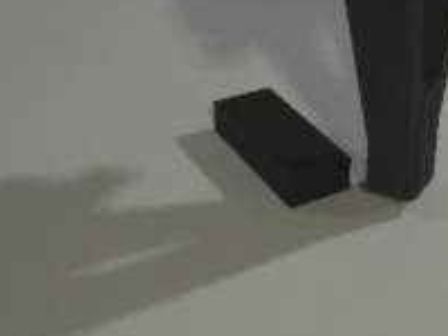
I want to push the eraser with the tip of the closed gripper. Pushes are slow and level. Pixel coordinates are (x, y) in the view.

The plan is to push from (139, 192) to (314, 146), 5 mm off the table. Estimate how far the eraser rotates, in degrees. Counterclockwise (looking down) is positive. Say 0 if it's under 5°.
31
